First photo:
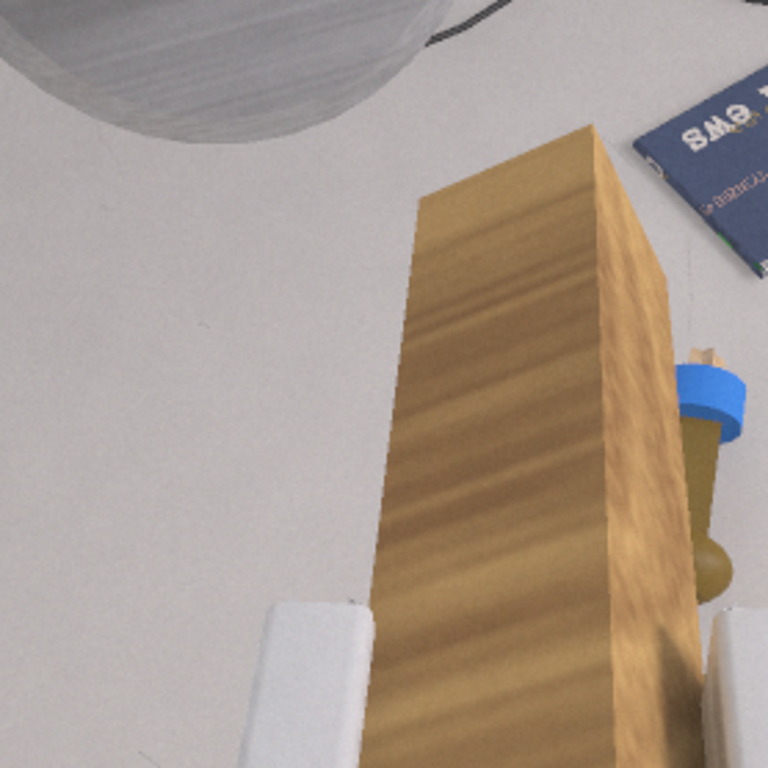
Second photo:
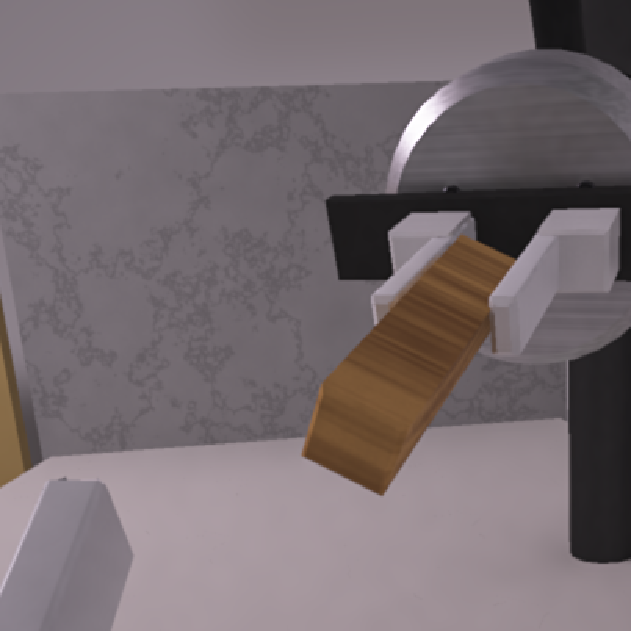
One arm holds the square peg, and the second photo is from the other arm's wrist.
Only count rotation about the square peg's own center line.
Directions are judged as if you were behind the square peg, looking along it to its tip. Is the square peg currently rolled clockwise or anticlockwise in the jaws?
anticlockwise
